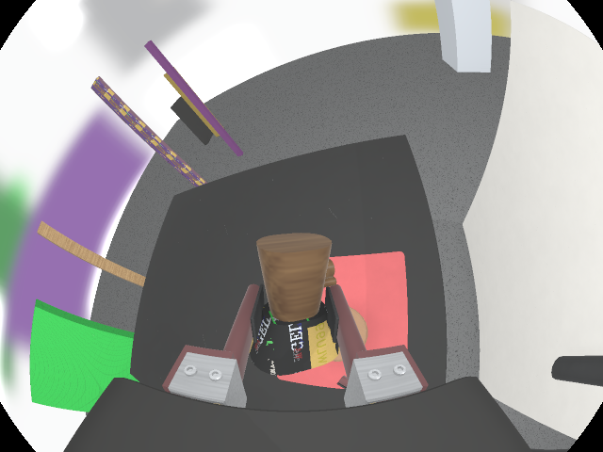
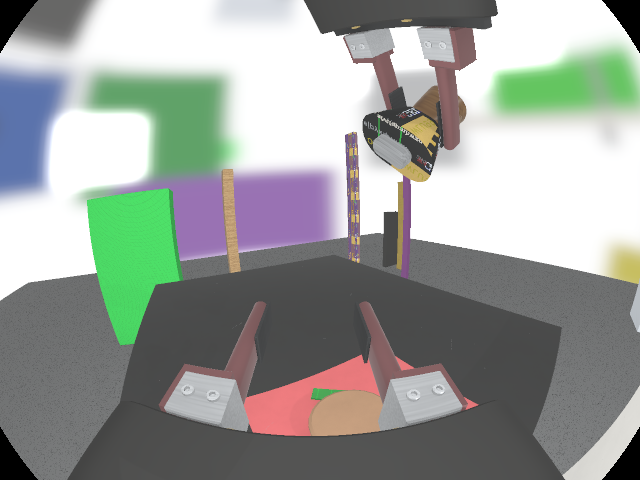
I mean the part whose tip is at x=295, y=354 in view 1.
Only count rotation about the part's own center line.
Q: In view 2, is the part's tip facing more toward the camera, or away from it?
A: toward
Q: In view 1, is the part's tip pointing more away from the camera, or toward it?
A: away
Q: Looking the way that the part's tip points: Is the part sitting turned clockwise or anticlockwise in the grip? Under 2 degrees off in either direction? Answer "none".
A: anticlockwise
